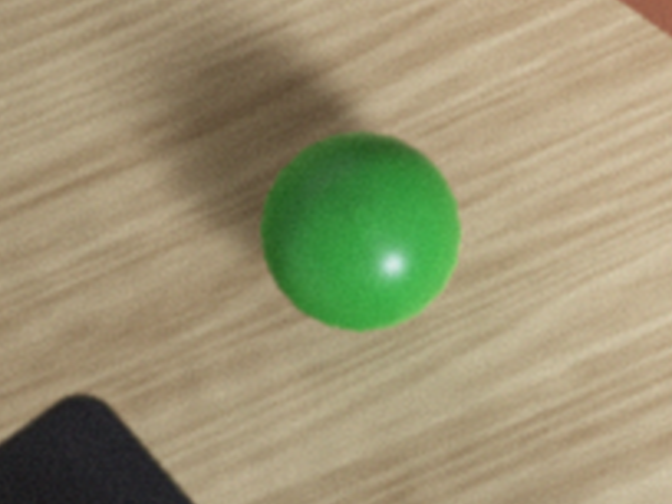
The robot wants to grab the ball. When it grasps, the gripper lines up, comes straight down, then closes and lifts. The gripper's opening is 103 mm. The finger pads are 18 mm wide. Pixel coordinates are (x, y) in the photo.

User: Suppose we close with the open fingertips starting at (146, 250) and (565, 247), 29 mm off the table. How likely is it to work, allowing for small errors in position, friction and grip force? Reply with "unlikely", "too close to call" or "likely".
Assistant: likely
